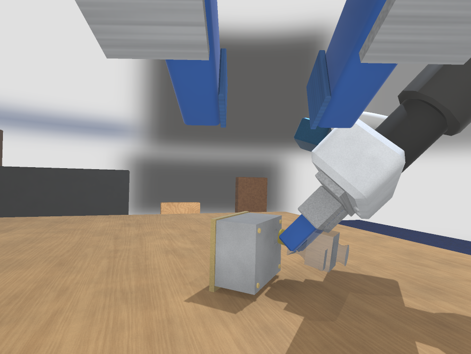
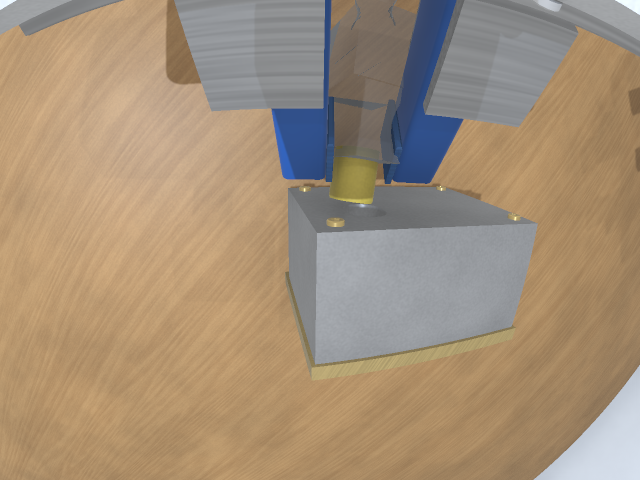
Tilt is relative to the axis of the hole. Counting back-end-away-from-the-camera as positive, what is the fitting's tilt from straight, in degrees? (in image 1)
-7 degrees
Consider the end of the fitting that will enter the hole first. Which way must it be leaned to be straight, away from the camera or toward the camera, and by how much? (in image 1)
Toward the camera, 7°
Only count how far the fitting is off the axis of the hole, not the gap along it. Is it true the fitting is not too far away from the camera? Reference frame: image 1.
No
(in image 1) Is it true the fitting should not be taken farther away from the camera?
Yes
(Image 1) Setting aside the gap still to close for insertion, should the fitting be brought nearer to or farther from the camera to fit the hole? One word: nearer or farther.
nearer
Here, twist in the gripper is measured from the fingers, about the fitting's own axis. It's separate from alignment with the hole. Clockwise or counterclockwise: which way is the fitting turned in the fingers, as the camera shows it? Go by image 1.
counterclockwise
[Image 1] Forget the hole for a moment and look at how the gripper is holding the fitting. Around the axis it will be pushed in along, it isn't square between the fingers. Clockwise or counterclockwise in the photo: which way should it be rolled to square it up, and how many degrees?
clockwise, 17 degrees
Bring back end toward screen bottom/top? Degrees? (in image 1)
Toward screen top, 9°
